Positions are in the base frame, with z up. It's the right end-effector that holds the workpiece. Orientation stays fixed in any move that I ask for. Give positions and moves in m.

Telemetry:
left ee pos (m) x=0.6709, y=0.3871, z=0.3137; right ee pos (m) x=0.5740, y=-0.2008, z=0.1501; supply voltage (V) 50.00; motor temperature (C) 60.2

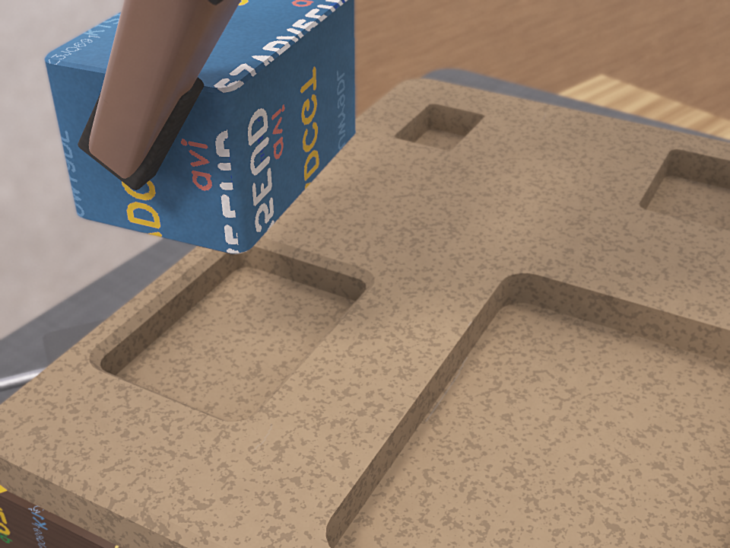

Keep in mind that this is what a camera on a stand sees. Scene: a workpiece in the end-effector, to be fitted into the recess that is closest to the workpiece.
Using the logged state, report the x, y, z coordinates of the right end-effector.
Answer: x=0.5740, y=-0.2008, z=0.1501

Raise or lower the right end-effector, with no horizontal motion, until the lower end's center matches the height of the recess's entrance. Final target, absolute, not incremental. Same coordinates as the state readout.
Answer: x=0.5740, y=-0.2008, z=0.1133

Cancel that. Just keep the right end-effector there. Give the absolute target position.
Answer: x=0.5740, y=-0.2008, z=0.1501
